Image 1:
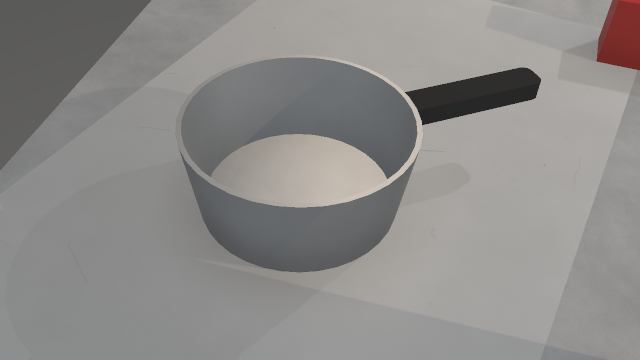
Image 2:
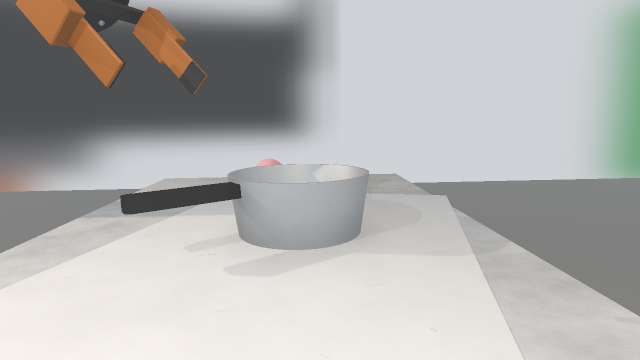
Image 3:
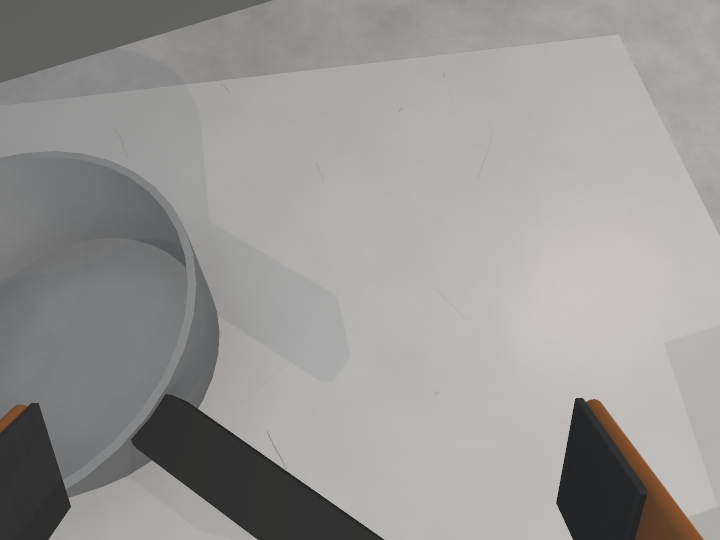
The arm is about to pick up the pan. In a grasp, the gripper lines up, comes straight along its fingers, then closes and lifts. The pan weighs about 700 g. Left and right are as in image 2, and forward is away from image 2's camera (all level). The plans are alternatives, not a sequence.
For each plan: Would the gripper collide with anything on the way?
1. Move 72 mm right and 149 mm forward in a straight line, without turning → No
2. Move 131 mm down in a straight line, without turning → Yes
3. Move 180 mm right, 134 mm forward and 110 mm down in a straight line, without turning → Yes
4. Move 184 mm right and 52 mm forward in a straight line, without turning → No
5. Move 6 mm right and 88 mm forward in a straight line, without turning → No
